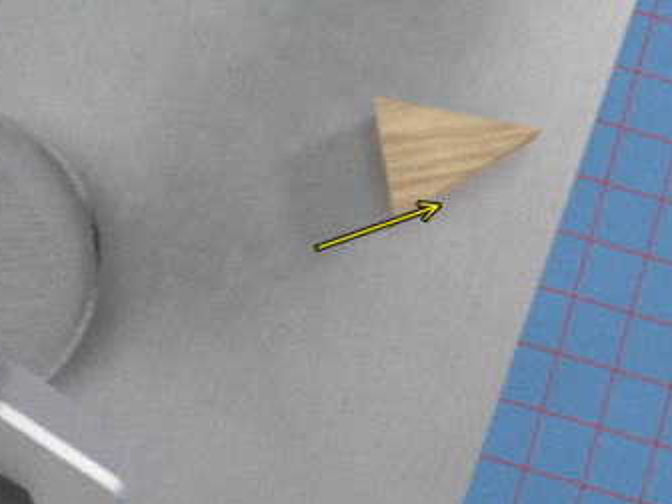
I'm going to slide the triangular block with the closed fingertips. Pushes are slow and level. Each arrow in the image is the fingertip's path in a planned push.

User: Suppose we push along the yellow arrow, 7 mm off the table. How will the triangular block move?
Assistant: It slides, and turns counterclockwise by about 45° (seen from above).
